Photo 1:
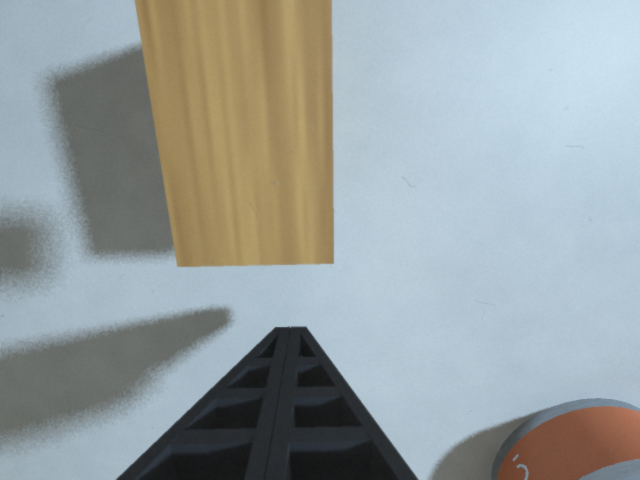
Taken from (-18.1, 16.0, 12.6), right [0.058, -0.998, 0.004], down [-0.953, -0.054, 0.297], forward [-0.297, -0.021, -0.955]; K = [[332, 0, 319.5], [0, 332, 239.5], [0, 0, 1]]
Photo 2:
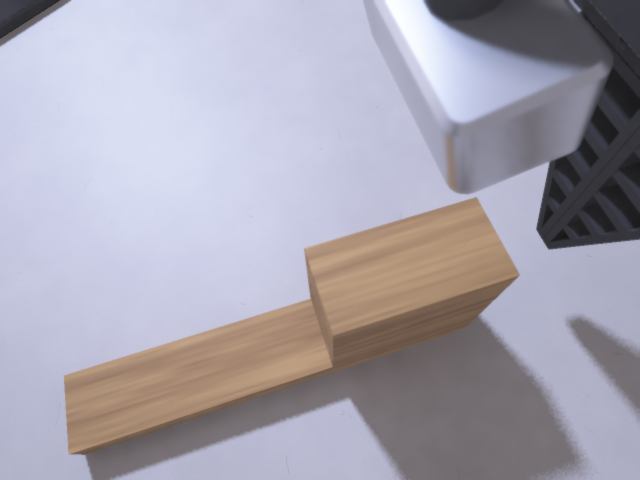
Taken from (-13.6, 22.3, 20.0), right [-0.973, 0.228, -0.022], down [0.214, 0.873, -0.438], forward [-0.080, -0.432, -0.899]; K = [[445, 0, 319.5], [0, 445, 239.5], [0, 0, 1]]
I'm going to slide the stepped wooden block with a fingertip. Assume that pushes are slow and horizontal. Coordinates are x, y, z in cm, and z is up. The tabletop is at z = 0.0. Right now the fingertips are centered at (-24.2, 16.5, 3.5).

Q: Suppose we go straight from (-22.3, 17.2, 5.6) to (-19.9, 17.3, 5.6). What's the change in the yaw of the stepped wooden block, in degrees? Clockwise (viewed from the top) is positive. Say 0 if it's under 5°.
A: 0
